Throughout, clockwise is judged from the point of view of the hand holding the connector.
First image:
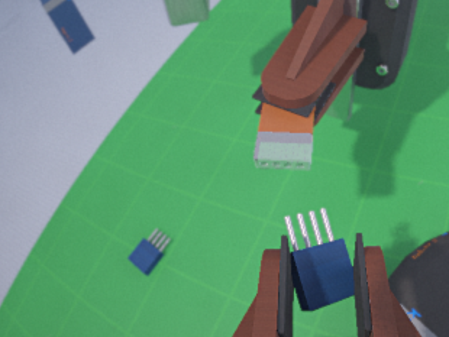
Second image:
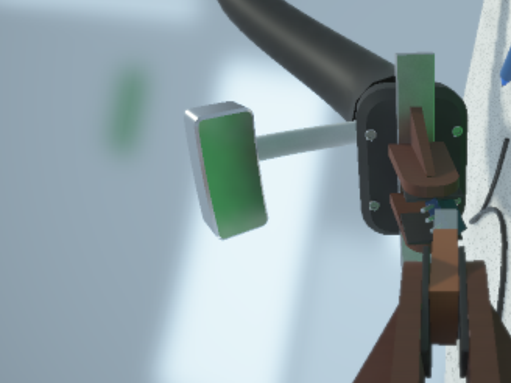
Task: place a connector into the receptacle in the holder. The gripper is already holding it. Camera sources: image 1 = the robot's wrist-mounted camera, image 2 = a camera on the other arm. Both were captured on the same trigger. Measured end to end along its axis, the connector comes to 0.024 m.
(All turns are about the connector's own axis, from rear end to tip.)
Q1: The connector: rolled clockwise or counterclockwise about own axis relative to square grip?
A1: clockwise
